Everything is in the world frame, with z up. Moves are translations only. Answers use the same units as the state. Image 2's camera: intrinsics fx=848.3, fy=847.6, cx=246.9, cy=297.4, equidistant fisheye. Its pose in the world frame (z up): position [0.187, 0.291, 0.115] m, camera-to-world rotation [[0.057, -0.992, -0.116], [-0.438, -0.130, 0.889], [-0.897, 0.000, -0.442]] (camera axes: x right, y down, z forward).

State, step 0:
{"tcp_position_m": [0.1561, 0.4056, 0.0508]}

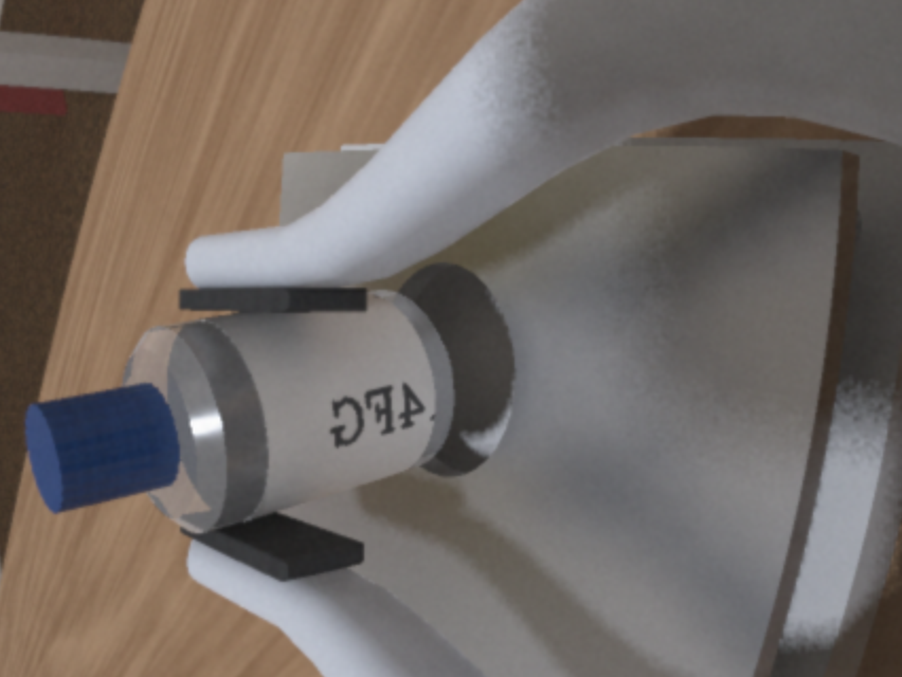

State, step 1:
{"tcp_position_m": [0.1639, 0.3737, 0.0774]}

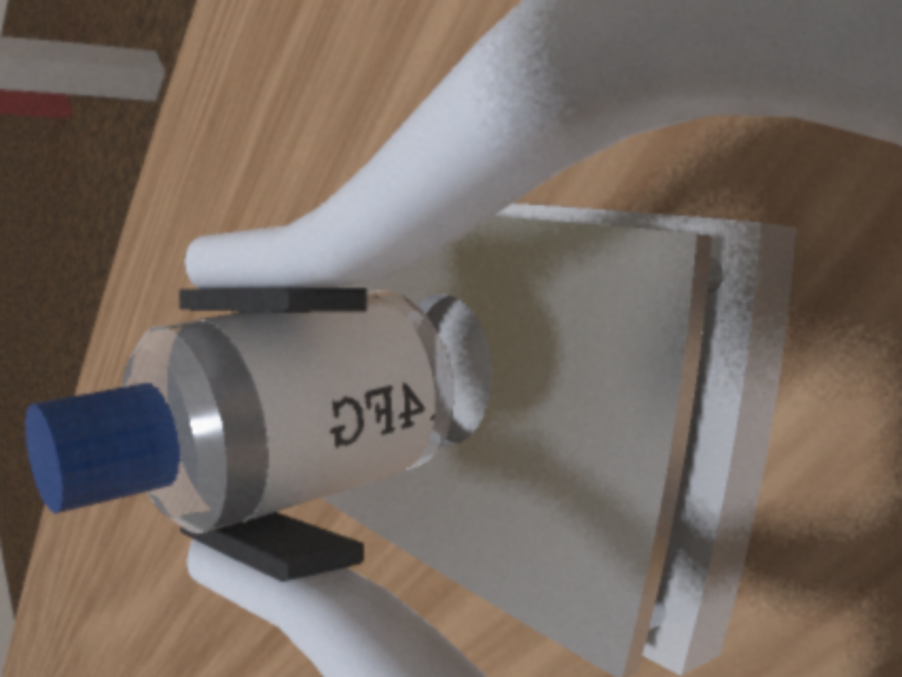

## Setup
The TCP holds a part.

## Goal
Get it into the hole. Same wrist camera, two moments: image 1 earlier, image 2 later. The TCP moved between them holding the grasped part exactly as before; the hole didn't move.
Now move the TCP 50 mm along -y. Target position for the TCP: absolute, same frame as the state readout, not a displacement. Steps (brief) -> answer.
Now at [0.1639, 0.3737, 0.0774]
Move by [0.0000, -0.0500, 0.0000]
x: 0.1639 + 0.0000 = 0.1639
y: 0.3737 - 0.0500 = 0.3237
z: 0.0774 + 0.0000 = 0.0774
Final answer: [0.1639, 0.3237, 0.0774]
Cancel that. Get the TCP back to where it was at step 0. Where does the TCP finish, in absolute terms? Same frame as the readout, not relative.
[0.1561, 0.4056, 0.0508]
